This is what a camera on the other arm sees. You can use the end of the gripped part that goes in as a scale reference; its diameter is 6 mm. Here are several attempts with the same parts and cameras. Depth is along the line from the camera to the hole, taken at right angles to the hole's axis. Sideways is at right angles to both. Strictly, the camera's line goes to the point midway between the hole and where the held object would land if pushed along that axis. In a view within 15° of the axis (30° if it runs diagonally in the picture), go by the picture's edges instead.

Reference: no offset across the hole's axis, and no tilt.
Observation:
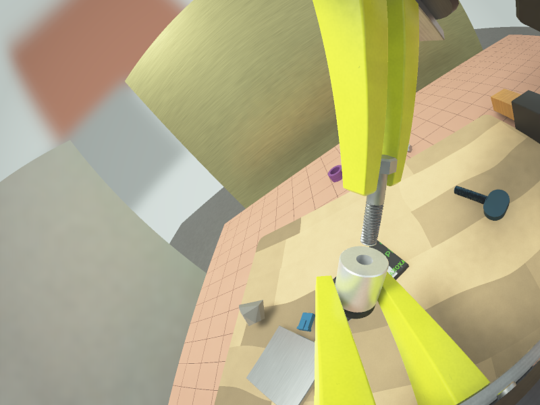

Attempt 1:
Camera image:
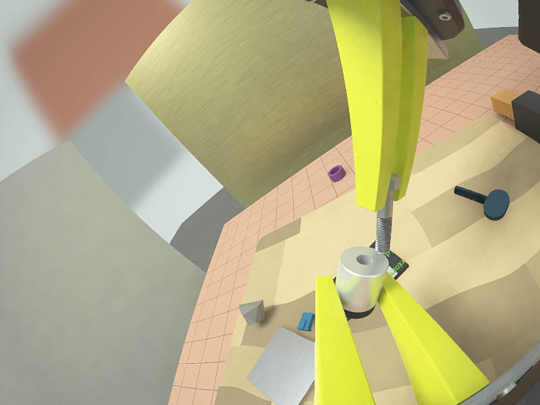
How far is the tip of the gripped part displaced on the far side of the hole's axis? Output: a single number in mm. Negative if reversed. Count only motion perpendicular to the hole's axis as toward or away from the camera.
7.9

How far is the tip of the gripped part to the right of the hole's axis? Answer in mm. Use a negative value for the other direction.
5.8

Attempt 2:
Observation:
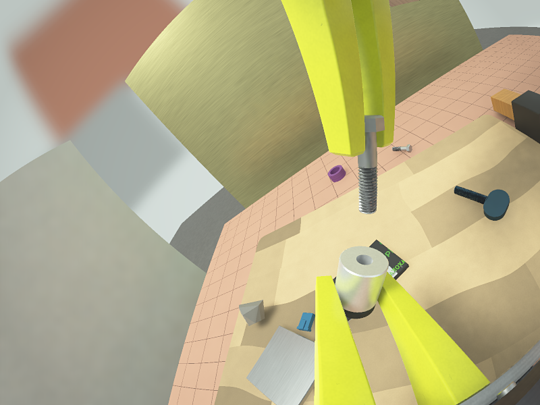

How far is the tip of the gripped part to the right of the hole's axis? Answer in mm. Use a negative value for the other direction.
-2.0

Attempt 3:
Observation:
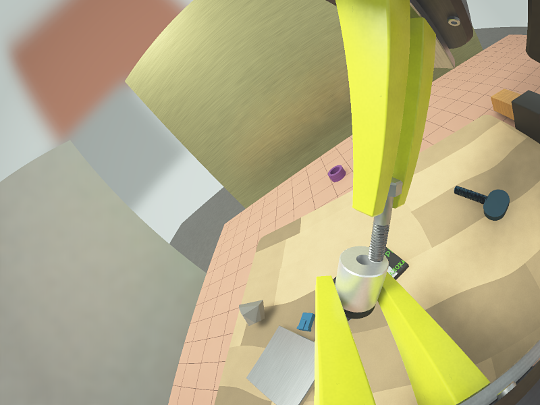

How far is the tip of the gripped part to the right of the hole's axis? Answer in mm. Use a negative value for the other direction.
3.9

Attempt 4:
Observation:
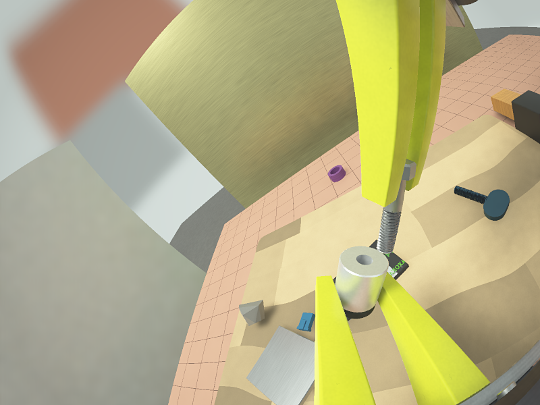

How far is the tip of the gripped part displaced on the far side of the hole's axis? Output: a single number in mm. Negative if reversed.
-2.5

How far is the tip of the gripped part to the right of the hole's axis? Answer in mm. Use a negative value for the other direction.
6.0

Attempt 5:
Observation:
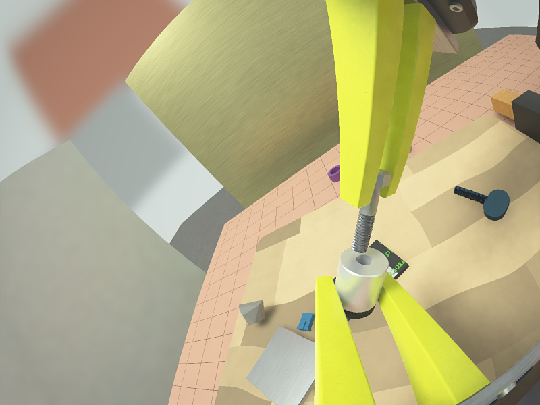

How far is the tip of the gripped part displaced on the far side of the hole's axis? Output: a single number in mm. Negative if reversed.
1.4

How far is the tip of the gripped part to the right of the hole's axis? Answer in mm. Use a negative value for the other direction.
-2.8

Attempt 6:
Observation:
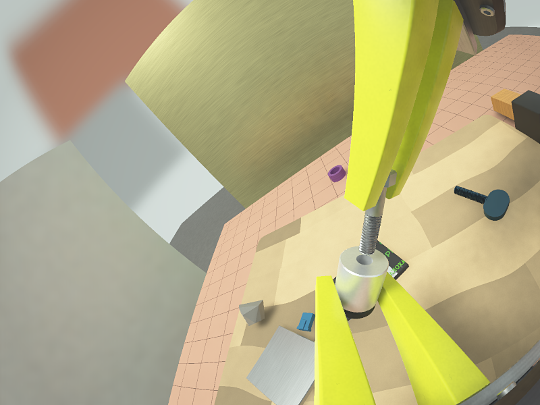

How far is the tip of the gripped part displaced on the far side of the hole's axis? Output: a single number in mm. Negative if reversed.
0.0

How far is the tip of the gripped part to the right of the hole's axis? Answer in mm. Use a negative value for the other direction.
0.0

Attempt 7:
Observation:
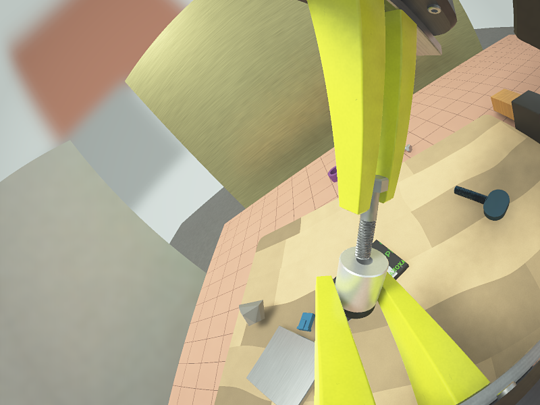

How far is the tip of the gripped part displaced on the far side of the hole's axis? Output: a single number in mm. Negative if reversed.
1.4

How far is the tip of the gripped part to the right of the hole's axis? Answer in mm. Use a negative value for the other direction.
-1.2
